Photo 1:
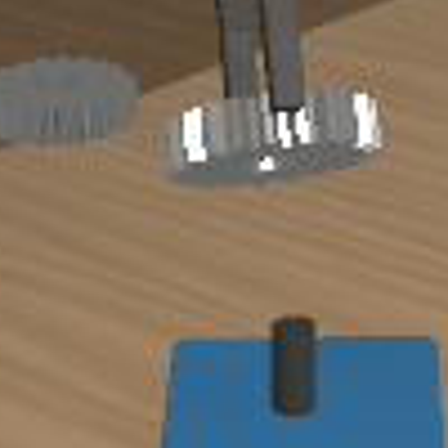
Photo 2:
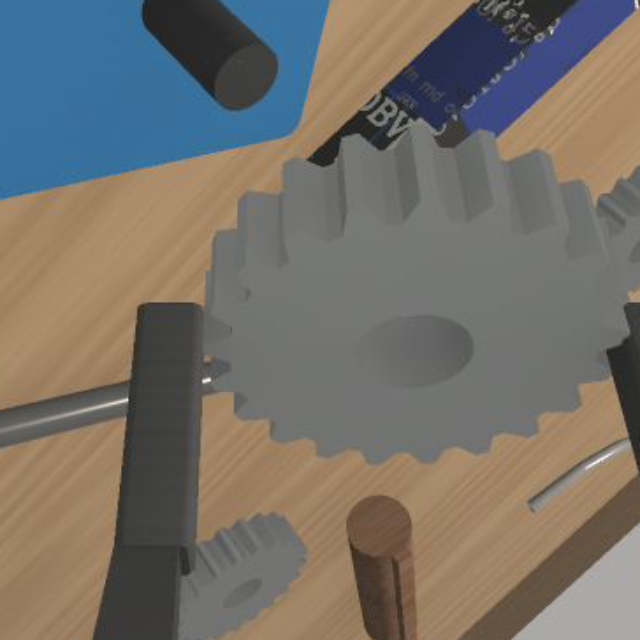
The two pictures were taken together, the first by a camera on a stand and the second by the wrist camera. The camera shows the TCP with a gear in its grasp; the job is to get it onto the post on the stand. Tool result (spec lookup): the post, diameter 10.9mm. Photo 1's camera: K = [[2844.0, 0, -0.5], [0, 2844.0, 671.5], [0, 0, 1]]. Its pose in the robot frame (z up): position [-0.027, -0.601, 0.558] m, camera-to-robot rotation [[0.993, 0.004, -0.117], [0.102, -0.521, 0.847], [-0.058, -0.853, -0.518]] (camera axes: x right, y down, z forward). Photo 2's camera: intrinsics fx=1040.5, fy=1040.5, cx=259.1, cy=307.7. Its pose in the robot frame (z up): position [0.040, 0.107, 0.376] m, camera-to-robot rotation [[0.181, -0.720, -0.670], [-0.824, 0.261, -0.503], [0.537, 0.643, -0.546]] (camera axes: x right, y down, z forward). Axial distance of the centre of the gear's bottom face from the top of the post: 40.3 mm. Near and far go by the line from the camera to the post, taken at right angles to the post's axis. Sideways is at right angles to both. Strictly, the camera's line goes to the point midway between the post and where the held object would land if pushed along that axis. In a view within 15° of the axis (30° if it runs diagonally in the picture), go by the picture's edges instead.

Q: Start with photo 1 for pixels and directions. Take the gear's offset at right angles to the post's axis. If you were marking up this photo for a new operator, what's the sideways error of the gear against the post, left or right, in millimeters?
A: Left, 5 mm

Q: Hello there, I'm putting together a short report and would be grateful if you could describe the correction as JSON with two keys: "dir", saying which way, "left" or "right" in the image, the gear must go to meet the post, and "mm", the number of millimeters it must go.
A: {"dir": "right", "mm": 5}

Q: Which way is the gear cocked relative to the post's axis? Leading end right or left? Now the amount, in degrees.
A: Right, 6 degrees

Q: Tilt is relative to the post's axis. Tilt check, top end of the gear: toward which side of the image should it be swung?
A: Right

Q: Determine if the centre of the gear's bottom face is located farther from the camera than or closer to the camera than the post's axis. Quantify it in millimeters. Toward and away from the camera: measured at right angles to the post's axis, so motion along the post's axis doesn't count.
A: Farther, 1 mm

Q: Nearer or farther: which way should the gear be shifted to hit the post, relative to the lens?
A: Nearer

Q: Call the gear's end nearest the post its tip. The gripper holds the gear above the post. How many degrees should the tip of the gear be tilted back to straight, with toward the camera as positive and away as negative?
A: -32°

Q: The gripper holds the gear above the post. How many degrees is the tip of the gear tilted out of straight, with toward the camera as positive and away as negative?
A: +32°
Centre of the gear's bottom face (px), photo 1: (272, 164)
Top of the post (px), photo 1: (294, 325)
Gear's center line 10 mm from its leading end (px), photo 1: (268, 122)
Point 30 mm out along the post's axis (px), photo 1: (293, 207)
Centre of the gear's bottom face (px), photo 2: (404, 280)
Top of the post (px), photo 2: (246, 78)
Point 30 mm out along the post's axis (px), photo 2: (370, 200)
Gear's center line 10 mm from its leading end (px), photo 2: (412, 342)
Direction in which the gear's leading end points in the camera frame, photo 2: [0.00, -0.76, 0.65]
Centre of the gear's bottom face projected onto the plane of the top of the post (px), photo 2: (235, 107)
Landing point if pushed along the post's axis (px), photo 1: (274, 323)
